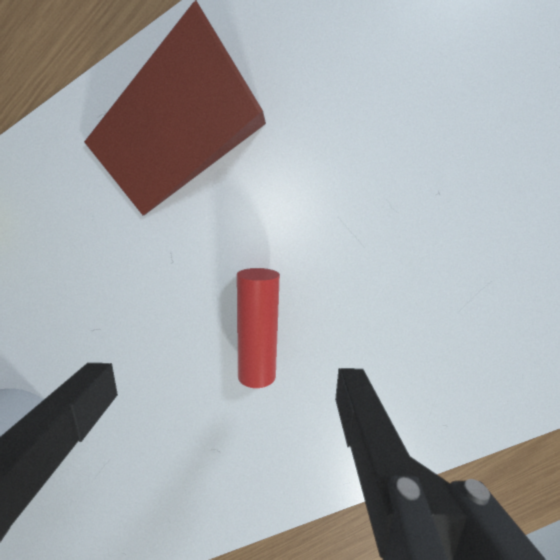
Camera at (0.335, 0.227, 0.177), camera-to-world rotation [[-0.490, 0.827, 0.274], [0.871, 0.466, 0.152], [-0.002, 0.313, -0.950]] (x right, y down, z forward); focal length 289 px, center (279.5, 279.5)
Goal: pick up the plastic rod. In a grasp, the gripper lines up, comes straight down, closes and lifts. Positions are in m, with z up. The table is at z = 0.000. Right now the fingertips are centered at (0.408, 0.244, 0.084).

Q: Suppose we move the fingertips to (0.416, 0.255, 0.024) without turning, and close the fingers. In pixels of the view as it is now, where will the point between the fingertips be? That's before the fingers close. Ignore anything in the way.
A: (255, 334)

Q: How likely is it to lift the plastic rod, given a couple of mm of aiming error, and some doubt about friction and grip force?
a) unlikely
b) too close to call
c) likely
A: a
